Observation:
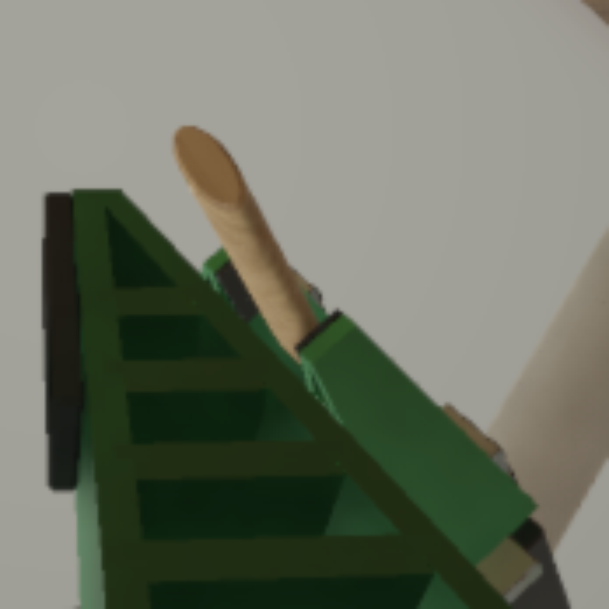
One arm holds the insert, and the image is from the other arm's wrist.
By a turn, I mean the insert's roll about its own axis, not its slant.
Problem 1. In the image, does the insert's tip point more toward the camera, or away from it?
toward
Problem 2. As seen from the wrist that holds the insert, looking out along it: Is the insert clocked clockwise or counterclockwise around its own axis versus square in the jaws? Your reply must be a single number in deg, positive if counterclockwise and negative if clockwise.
11
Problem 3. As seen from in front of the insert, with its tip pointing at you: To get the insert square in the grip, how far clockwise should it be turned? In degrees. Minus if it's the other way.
-11
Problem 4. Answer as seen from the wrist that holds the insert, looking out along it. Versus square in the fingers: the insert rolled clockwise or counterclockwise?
counterclockwise
